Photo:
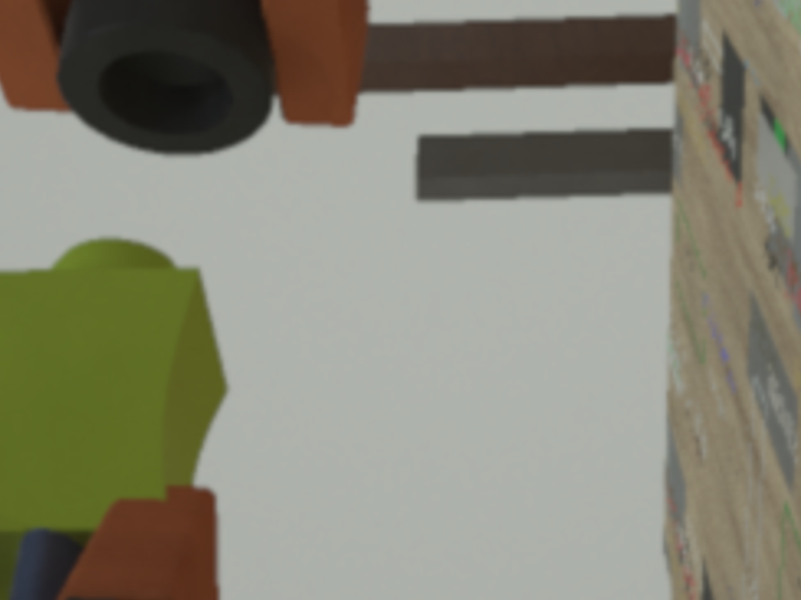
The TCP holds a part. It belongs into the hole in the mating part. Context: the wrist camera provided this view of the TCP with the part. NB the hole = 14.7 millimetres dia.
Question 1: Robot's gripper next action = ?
Swing the part's tail end 3 degrees away from the viewer, pivoting on its tip. Move the part 1.6 mm to the right. Then guide it straight in.
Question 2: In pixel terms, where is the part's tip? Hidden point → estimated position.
(119, 273)
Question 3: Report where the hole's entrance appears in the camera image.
(165, 94)
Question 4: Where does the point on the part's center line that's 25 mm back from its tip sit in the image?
(83, 501)
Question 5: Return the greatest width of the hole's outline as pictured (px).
136 px
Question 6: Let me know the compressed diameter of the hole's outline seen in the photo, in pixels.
81 px
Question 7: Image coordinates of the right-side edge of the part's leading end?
(179, 281)
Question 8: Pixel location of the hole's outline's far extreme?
(158, 133)
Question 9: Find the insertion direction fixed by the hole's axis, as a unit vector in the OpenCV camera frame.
[0.02, -0.81, 0.59]
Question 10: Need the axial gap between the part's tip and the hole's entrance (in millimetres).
23.0 mm
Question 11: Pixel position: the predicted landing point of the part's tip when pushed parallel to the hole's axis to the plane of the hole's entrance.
(150, 94)
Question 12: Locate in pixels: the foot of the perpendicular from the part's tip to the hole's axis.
(136, 273)
